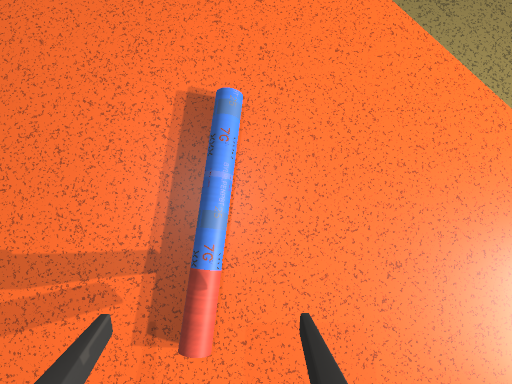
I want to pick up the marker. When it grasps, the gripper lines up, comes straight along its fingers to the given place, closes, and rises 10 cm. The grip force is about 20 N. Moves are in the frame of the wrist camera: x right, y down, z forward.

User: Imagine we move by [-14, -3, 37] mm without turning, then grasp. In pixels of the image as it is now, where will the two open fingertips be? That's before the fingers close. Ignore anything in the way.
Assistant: [120, 284] and [262, 284]

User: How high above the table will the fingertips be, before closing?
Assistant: 9 mm

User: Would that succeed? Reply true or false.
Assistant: true

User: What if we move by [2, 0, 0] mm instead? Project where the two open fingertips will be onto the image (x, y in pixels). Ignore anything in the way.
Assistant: [116, 323] and [304, 322]

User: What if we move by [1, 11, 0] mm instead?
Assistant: [115, 351] and [303, 350]
